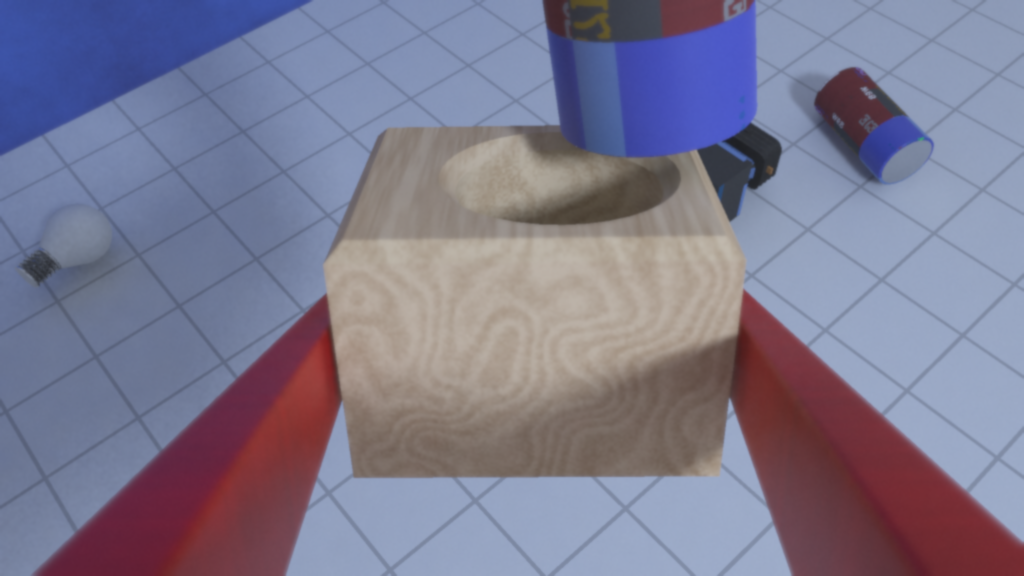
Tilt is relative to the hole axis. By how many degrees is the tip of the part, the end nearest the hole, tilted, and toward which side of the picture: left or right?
8° to the right
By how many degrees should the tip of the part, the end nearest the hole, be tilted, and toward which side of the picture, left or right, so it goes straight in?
8° to the left
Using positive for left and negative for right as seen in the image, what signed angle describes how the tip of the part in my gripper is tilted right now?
-8°
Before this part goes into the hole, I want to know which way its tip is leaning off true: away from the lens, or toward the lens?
Away from the lens
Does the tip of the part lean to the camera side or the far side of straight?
It leans to the far side, by 4°.
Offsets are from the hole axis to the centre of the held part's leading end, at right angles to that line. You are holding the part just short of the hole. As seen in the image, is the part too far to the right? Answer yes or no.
Yes
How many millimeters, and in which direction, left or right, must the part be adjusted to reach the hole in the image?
12.5 mm, left
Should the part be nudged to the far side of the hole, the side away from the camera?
No
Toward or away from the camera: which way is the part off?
Away from the camera
